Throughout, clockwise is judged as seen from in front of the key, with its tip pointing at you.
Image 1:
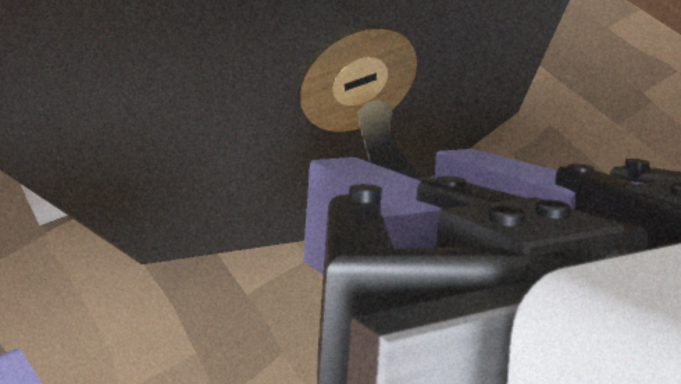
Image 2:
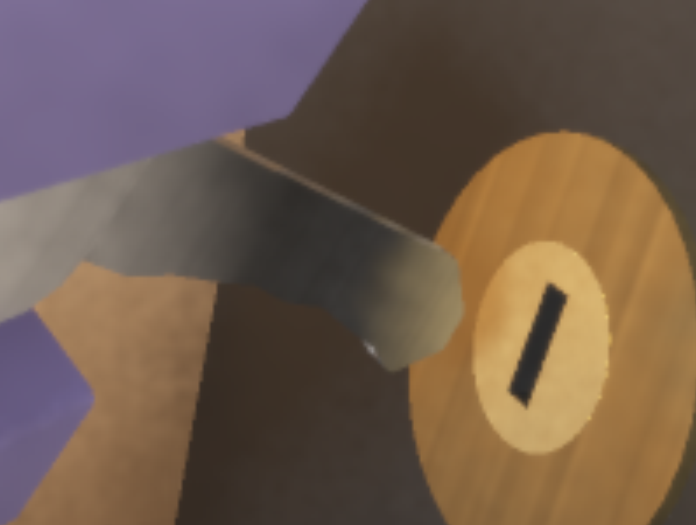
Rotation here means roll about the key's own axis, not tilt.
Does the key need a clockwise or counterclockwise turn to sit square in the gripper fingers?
Counterclockwise

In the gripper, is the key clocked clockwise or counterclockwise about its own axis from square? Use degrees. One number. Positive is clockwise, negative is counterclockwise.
23
